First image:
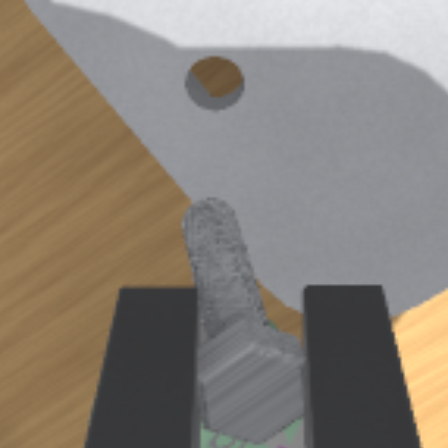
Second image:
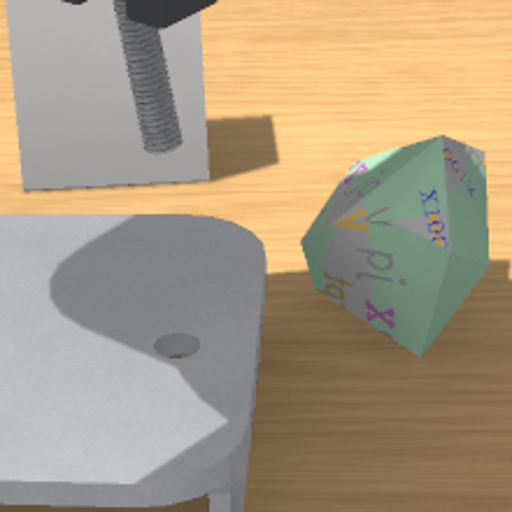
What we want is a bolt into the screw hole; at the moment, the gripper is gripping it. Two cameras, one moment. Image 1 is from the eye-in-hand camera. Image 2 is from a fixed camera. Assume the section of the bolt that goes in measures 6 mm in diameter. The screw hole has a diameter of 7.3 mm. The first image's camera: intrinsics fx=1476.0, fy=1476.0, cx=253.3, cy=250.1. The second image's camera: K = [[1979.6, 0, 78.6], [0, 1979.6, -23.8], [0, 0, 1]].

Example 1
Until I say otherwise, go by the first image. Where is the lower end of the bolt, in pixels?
(209, 222)
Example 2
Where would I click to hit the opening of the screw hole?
(214, 83)
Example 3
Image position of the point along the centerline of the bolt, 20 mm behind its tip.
(234, 319)
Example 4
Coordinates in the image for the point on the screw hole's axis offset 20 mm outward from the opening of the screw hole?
(211, 158)
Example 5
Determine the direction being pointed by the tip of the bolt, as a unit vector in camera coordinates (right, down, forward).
[-0.14, -0.47, 0.87]
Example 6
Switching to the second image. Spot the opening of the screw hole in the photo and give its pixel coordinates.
(177, 345)
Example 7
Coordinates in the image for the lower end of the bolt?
(163, 146)
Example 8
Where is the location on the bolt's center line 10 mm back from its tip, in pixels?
(150, 84)
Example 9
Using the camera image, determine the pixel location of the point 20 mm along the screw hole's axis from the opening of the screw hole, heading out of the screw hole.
(169, 231)
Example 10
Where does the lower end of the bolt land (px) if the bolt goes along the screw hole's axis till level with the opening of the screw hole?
(176, 345)
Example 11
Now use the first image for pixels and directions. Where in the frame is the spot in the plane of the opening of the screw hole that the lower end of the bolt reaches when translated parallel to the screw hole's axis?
(214, 82)
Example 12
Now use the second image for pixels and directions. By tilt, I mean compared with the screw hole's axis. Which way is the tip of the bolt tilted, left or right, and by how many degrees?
Right, 7.8 degrees
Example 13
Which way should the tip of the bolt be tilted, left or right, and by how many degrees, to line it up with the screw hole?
Left, 7.8 degrees
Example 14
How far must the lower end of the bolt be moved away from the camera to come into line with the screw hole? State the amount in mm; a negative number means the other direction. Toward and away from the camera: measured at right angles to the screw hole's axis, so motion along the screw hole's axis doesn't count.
0.1
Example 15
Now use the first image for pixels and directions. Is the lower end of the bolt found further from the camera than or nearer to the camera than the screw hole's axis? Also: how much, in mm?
0.1 mm nearer
